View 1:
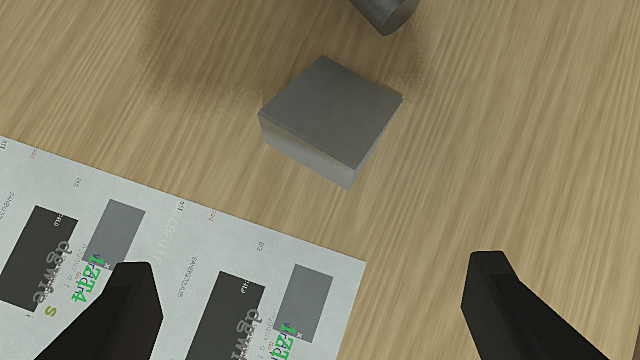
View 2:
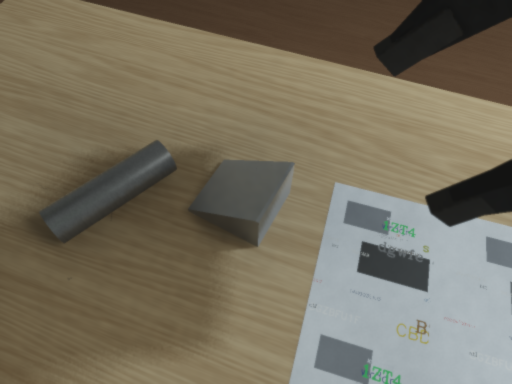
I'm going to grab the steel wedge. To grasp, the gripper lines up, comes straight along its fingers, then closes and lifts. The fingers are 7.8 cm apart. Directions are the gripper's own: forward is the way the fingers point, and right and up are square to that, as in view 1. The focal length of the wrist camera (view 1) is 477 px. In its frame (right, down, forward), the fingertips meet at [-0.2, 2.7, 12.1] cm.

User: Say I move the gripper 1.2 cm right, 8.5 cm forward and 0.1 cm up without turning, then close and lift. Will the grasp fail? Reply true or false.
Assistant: true

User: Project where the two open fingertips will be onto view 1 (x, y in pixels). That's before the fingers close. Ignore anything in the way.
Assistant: [241, 141] and [432, 136]

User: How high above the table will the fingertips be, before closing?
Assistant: 2.4 cm

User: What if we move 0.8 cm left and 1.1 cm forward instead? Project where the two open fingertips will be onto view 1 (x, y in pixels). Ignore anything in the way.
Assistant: [137, 263] and [422, 254]

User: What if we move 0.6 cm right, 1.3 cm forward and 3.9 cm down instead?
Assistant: [211, 351] and [455, 343]

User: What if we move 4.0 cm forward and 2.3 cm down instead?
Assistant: [200, 259] and [421, 252]

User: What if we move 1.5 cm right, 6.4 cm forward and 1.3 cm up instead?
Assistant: [241, 134] and [459, 129]

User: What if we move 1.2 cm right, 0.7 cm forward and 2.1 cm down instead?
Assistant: [220, 327] and [489, 318]

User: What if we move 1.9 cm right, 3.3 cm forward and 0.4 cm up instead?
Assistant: [244, 204] and [495, 197]
